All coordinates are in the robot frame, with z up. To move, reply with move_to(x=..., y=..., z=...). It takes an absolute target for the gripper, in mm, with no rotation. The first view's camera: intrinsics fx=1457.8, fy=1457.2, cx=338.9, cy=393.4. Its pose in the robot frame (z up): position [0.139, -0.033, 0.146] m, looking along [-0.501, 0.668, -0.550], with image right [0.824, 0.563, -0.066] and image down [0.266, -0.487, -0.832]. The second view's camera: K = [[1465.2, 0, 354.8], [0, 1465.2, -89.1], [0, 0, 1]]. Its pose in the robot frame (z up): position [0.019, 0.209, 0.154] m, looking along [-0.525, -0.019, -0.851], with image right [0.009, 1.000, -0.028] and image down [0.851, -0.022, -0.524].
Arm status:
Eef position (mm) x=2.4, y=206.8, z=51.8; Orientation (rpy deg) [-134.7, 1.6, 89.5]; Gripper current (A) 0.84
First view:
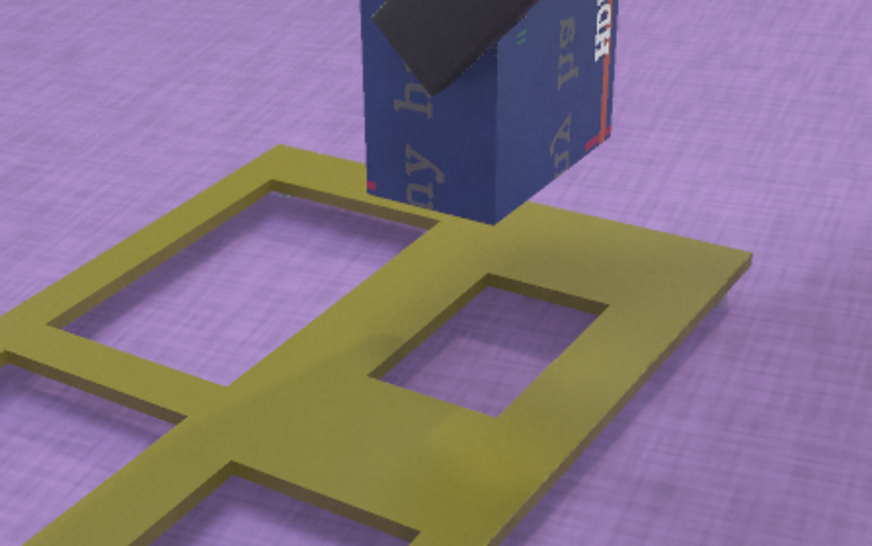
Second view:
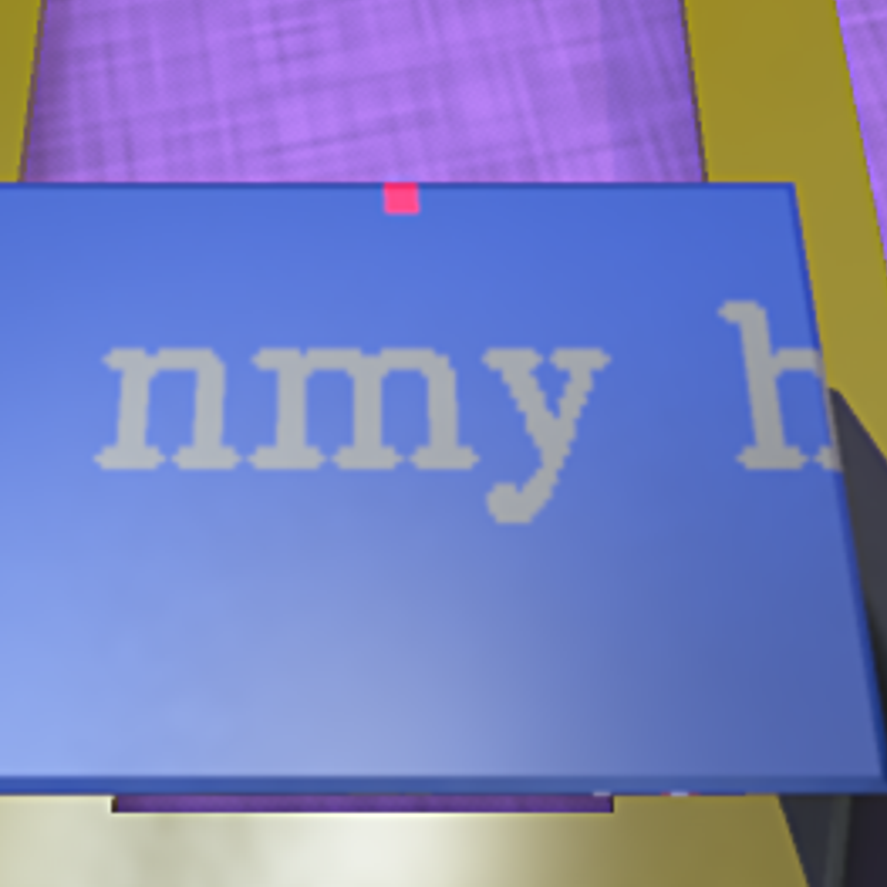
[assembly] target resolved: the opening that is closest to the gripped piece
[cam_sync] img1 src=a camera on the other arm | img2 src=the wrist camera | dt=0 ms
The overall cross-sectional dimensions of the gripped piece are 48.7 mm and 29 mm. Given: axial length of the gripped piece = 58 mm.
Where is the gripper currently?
x=2.4, y=206.8, z=51.8
